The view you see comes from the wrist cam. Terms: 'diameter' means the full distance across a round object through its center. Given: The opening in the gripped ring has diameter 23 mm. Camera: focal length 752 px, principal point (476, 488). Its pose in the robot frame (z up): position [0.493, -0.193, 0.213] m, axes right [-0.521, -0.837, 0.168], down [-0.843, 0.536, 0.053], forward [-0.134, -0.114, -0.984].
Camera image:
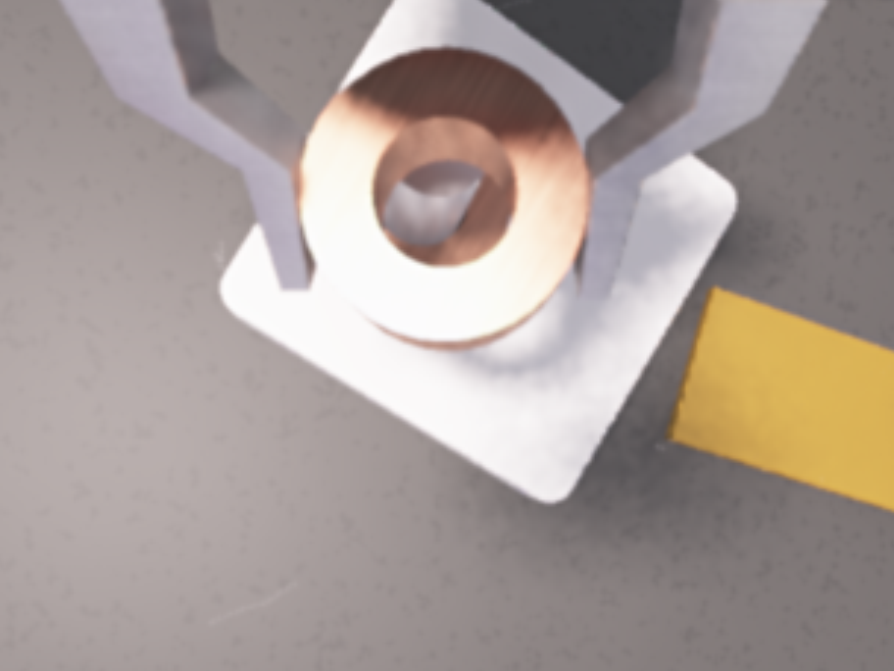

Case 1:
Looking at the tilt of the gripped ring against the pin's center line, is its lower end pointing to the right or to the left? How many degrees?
Right, 8.7°
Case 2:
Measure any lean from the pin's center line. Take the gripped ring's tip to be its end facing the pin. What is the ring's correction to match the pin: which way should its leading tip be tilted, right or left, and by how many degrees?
Left, 8.7 degrees
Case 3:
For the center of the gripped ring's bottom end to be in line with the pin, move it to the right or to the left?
Left
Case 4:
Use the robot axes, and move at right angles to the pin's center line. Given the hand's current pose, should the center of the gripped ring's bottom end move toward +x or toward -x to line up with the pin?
+x
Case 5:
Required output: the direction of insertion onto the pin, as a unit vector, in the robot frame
[0.00, 0.00, -1.00]
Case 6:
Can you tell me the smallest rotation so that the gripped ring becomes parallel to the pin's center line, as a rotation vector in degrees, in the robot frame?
[8, -5, 0]
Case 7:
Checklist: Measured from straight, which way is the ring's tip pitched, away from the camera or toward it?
The tip is pitched 3.4° away from the camera.
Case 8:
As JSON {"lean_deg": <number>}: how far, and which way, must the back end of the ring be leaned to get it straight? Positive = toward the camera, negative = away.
{"lean_deg": -3.4}
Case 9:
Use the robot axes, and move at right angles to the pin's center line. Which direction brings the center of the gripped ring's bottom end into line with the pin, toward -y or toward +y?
-y
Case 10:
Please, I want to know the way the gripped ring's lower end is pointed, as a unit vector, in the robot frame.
[-0.08, -0.14, -0.99]
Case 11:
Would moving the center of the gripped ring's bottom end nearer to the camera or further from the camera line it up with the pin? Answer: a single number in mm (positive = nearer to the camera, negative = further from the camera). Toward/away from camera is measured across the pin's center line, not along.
-18.8
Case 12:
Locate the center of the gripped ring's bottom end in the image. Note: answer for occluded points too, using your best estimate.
(448, 226)
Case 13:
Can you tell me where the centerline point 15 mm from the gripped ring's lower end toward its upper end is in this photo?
(444, 198)
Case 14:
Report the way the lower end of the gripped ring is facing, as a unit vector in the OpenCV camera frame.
[0.00, -0.06, 1.00]
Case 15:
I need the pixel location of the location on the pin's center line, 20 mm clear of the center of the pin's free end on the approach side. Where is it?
(450, 91)
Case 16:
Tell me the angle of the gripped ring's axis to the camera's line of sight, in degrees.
15.9°
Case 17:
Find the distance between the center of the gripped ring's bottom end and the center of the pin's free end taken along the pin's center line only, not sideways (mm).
13.3 mm
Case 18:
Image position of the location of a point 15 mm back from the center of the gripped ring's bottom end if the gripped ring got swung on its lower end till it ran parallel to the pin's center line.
(460, 198)
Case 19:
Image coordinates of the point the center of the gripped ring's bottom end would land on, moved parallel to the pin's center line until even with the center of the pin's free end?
(439, 246)
